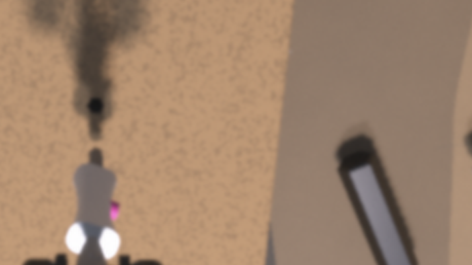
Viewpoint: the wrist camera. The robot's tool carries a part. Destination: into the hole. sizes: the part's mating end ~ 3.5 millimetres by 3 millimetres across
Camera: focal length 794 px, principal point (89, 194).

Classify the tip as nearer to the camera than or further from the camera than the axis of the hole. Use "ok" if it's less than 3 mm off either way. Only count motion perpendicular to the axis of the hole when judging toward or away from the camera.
further

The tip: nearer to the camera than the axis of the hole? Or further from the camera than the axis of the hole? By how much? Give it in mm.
further, 10 mm

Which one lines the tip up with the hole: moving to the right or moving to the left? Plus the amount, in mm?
left, 2 mm

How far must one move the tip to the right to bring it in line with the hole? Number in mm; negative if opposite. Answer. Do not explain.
-2

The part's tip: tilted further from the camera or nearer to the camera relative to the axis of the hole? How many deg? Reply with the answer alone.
nearer, 0.8 degrees

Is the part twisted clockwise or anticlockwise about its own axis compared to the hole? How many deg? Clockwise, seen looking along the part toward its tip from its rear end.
Can't tell exactly from this view: probably between 41.0 degrees clockwise and 9.0 degrees clockwise. A closer look or another angle would help.

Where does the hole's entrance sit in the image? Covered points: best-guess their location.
(95, 105)

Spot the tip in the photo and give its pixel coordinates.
(96, 153)

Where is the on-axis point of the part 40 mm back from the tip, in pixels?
(92, 242)

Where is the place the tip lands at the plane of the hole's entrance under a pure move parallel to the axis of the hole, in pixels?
(97, 145)
